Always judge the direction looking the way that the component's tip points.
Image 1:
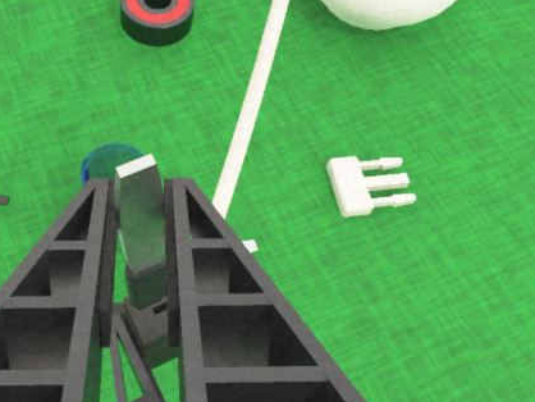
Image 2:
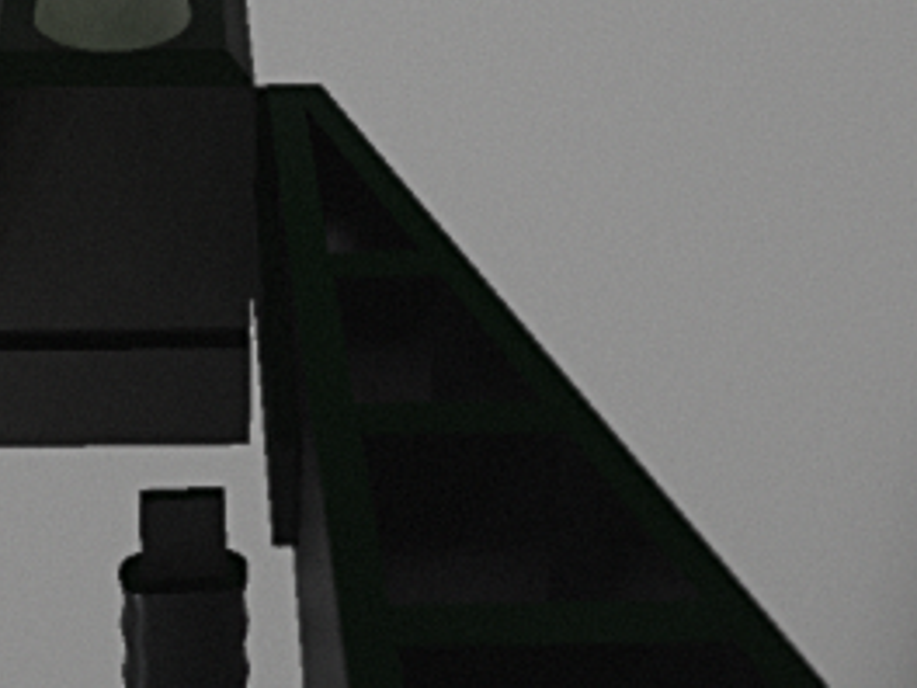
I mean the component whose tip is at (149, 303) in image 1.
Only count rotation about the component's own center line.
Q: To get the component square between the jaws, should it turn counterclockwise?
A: No
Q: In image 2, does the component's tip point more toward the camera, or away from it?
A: Toward
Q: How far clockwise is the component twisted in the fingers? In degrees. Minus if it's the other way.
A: -23
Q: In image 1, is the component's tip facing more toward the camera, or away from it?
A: Away
